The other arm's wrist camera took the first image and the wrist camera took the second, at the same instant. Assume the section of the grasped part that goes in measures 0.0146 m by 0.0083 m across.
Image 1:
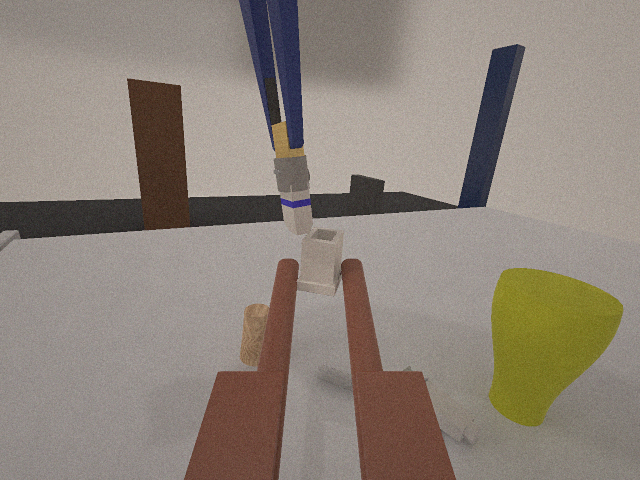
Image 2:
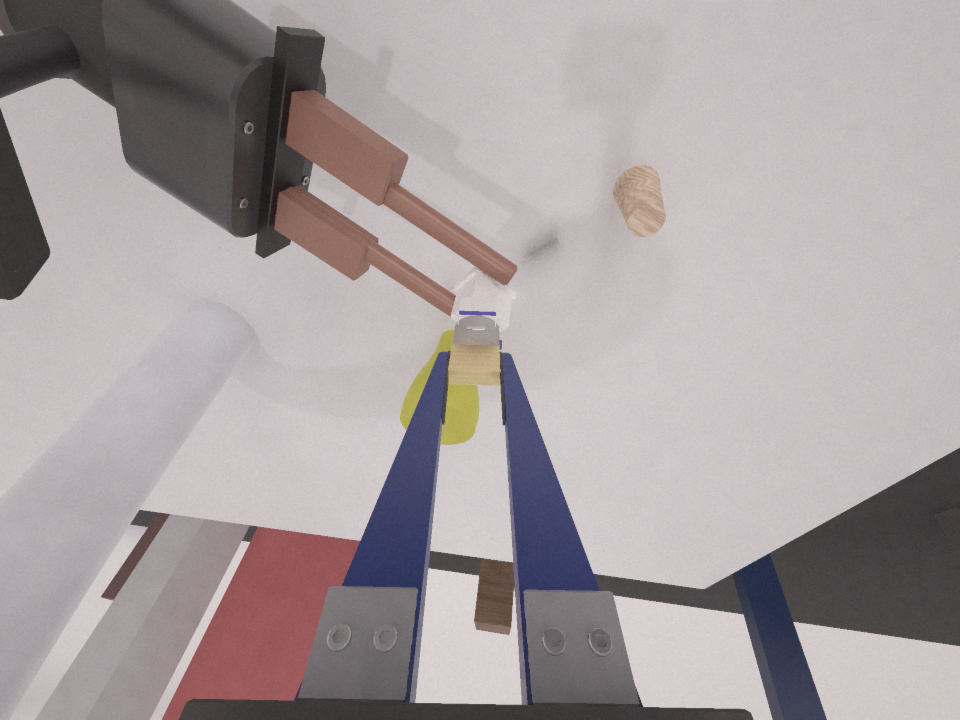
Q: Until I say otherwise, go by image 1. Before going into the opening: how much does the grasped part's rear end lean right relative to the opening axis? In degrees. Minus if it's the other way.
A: -9.2
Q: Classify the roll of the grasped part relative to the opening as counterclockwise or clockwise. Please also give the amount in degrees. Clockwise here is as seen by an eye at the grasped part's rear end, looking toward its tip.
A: Counterclockwise, 40.4 degrees
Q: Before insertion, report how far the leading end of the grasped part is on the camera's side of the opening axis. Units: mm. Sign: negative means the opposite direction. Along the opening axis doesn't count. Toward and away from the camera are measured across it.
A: +6.1
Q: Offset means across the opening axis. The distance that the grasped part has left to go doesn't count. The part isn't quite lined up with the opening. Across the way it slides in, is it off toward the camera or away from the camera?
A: toward
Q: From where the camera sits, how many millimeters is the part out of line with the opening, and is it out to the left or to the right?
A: 11.9 mm, to the left
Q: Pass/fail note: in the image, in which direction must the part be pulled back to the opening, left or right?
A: Right
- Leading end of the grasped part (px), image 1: (299, 231)
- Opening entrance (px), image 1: (324, 234)
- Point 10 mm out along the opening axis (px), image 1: (325, 214)
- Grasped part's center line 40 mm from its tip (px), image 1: (287, 141)
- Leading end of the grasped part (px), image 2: (478, 303)
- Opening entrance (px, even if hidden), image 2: (479, 322)
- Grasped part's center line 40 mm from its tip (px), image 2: (474, 363)
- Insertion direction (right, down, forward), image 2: [0.13, -0.73, 0.67]
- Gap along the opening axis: 2.5 mm
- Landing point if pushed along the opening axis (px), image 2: (479, 299)
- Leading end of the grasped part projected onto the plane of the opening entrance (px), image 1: (298, 236)
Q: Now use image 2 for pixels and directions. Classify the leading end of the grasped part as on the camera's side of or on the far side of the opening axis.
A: Camera's side
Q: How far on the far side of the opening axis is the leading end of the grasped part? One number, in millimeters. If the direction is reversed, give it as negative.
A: -13.2
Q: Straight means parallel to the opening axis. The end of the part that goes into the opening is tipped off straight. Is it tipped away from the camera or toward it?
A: away
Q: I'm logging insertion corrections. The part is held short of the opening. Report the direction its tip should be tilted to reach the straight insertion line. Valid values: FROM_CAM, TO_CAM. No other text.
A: TO_CAM
